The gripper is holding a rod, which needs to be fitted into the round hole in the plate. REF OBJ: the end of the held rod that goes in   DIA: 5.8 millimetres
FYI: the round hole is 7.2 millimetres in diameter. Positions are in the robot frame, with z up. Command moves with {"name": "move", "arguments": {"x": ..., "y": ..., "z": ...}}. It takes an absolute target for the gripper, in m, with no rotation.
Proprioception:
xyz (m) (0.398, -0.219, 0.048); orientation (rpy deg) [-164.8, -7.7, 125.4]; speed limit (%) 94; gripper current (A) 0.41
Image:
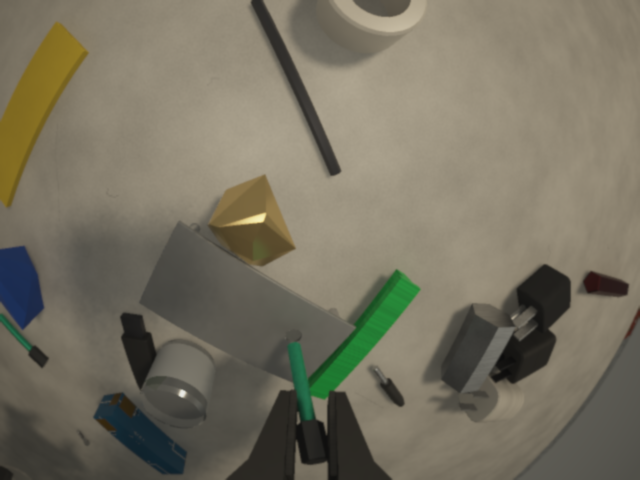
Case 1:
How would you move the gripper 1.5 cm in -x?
{"name": "move", "arguments": {"x": 0.383, "y": -0.219, "z": 0.048}}

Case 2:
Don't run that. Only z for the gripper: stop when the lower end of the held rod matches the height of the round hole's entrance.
{"name": "move", "arguments": {"x": 0.398, "y": -0.219, "z": 0.042}}
